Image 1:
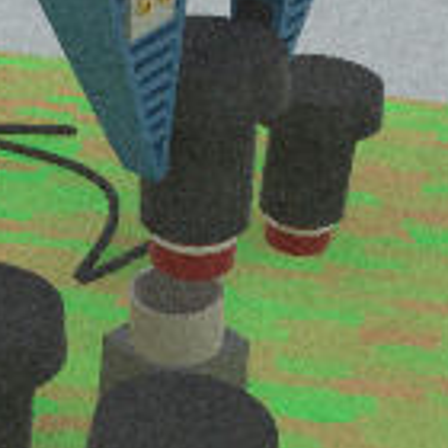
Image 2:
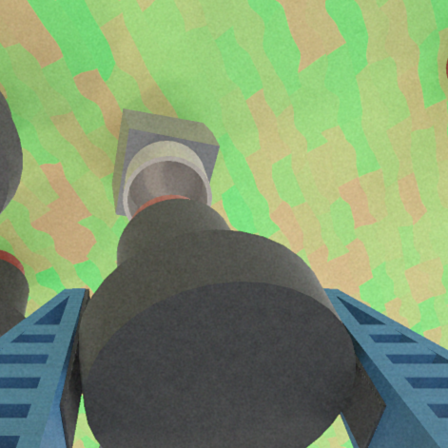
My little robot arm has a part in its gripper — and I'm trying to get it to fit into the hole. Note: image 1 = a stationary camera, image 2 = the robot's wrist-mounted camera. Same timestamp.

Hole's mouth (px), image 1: (176, 289)
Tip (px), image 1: (192, 260)
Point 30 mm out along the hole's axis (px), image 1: (177, 204)
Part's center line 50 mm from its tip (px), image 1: (200, 103)
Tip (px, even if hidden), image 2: (168, 233)
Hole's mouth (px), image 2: (167, 200)
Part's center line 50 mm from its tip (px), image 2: (200, 335)
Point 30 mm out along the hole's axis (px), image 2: (171, 243)
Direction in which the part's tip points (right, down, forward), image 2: [-0.09, -0.51, 0.85]
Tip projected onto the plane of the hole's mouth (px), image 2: (167, 216)
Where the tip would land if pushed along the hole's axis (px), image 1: (191, 295)

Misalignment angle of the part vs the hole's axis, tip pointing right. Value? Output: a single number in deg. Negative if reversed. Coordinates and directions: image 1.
-2

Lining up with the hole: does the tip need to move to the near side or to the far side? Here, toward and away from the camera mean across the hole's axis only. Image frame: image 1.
Far side

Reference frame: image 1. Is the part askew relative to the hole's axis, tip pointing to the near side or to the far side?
Near side
